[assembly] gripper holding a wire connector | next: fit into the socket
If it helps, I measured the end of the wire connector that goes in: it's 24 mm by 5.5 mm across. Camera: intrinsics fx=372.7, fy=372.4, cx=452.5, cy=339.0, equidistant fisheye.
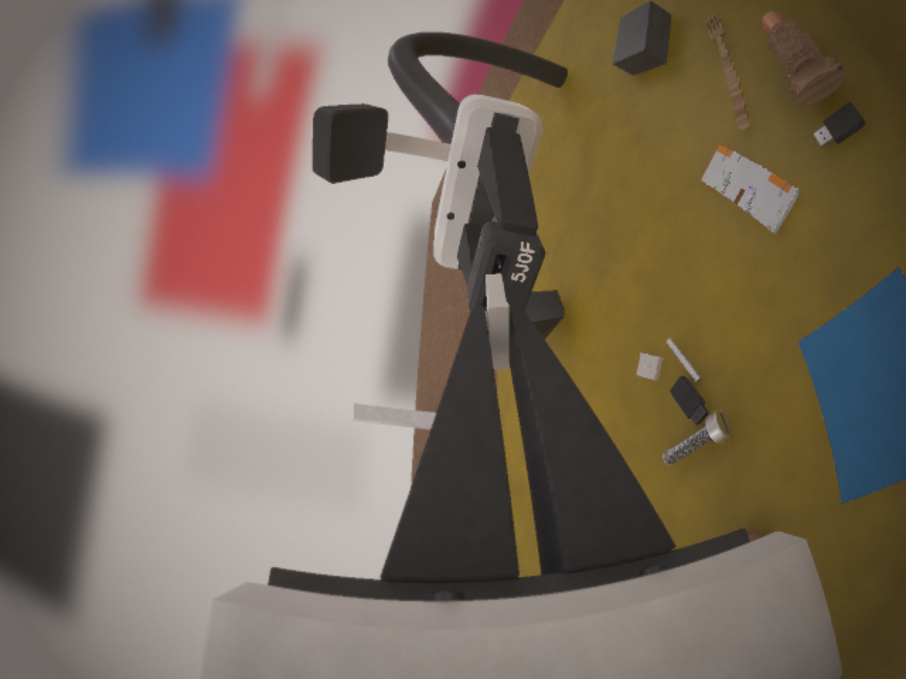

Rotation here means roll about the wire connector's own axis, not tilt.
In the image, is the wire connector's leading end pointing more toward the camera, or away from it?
away
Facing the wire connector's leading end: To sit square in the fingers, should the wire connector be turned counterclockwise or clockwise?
counterclockwise
